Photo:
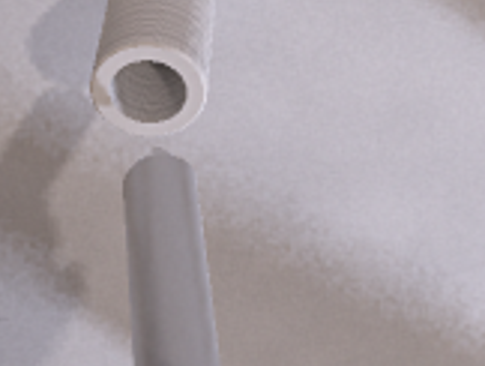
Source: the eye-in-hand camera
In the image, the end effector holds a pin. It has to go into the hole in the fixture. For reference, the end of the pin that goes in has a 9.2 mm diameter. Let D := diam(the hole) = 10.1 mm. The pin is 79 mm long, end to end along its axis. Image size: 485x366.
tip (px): (156, 153)
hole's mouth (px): (148, 92)
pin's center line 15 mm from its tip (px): (165, 240)
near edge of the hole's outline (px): (152, 60)
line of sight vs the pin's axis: 42°
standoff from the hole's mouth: 4.2 mm
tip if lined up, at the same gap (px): (144, 113)
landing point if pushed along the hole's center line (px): (160, 130)
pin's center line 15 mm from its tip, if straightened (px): (144, 241)

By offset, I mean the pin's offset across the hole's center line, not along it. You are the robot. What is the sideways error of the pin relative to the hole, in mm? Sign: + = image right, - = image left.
+2.2 mm

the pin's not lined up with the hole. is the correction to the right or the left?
to the left

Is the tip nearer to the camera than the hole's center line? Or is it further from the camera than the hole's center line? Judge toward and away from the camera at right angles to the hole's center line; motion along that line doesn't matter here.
further

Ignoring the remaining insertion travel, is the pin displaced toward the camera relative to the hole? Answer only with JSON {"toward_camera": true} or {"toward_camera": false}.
{"toward_camera": false}

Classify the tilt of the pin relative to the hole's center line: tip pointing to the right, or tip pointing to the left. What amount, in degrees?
left, 9°

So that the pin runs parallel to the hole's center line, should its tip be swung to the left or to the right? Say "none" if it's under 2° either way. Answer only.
right
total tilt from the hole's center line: 9°
